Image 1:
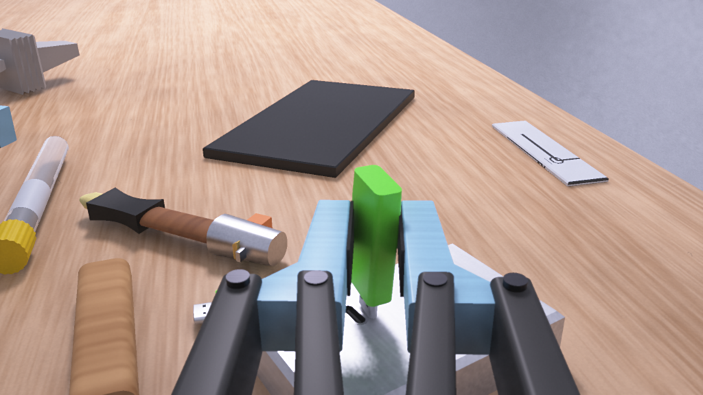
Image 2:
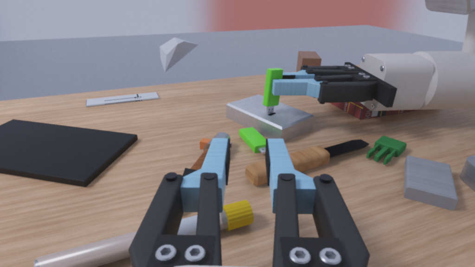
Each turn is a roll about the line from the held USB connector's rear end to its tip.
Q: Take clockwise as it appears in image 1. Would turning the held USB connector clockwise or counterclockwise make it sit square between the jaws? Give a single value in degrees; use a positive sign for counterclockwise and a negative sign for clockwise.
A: -26

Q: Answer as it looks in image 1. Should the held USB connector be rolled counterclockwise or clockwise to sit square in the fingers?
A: Clockwise

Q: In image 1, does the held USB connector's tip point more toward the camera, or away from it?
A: Away

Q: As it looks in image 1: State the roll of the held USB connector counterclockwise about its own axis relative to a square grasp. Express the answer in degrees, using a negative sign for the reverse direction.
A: +26
